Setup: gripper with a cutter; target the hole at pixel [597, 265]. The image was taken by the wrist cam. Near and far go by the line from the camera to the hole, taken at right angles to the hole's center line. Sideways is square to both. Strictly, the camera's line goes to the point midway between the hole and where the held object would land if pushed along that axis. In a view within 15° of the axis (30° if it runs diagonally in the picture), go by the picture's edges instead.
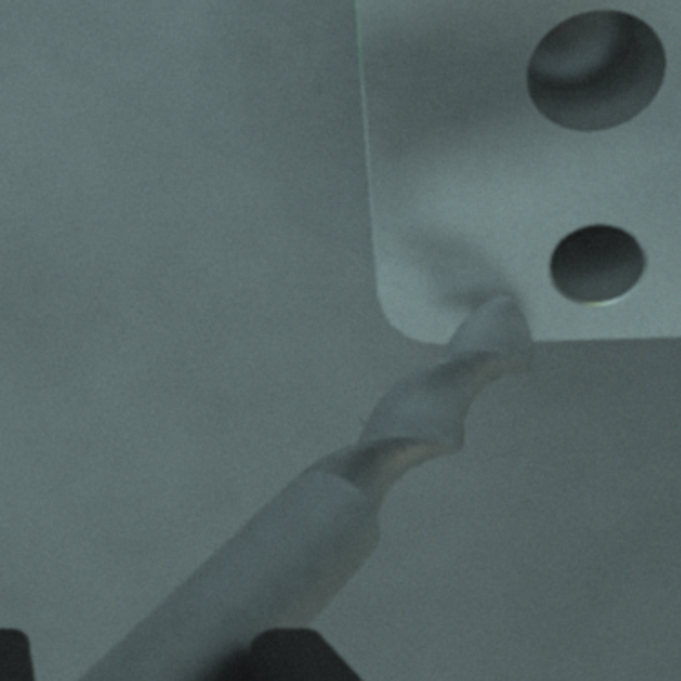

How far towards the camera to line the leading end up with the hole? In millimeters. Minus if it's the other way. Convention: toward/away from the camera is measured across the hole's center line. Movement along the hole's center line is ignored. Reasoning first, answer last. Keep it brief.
Leading end at (511, 330), hole at (597, 265)
Gap along the axis ≈ 2.4 mm
Pushed straight in, it lands at (510, 325)
Its miss has a component of 41.6 px farther from the camera
Scale that way ≈ 5.64 px/mm
Offset = 41.6 / 5.64 = 7.4 mm
Answer: +7.4
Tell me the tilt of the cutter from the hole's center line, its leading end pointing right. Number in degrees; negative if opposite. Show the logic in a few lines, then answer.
Leading end at (511, 330)
50 mm back along its center line: (394, 451)
If it were straight, that would be at (535, 476)
The difference has a component of 132.0 px left
At about 8.04 px/mm, that's 132.0 / 8.04 = 16.4 mm
Its rear end leans asin(16.4 / 50) = 19° that way, so its leading end points right
Answer: +19
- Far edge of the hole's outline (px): (606, 302)
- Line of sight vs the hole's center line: 21°
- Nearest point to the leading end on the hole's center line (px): (598, 270)
